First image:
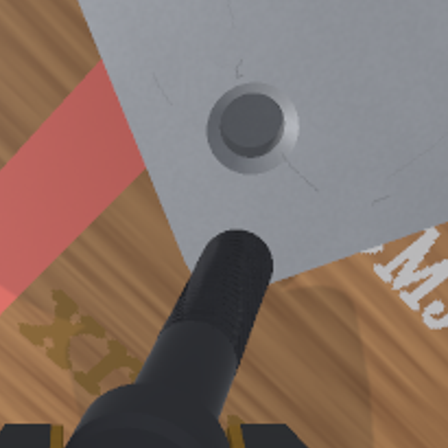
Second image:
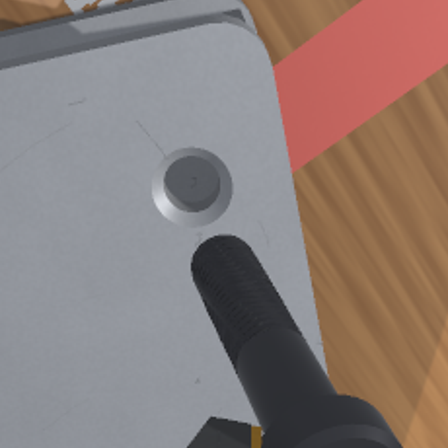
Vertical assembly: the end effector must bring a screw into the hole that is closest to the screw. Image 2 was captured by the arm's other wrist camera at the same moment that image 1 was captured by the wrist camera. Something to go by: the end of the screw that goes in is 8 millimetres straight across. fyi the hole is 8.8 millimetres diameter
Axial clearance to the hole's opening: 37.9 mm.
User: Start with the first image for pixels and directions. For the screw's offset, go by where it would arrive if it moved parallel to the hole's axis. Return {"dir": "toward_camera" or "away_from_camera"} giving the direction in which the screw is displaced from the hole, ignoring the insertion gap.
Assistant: {"dir": "away_from_camera"}
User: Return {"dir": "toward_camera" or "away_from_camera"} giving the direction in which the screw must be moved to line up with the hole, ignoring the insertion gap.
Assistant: {"dir": "toward_camera"}
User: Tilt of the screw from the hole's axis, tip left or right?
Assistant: Right
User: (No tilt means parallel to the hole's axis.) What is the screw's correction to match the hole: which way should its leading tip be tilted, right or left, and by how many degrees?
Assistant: Left, 10 degrees
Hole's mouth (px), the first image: (252, 129)
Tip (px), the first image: (237, 262)
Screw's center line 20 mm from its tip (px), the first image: (202, 342)
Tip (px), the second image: (222, 264)
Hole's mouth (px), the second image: (192, 188)
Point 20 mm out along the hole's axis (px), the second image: (196, 235)
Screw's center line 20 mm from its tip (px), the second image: (264, 345)
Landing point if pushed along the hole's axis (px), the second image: (209, 167)
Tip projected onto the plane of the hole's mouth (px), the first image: (236, 155)
